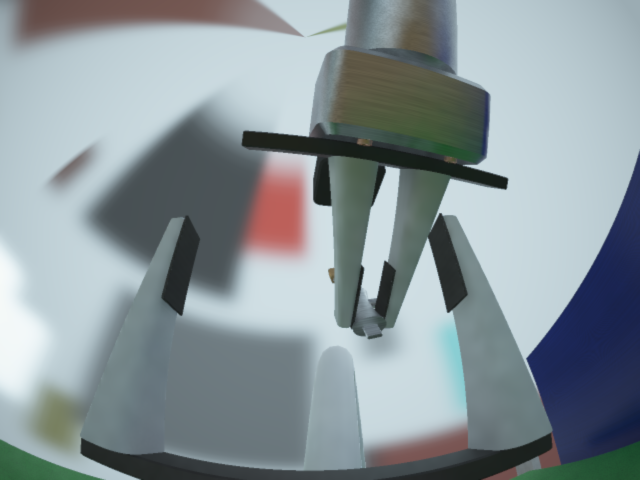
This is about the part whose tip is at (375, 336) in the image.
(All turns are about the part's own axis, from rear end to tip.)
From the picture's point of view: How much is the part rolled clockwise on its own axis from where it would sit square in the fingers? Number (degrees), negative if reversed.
-14

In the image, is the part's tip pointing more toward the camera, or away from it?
toward

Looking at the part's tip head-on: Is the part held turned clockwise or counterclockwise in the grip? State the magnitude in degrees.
14 degrees counterclockwise
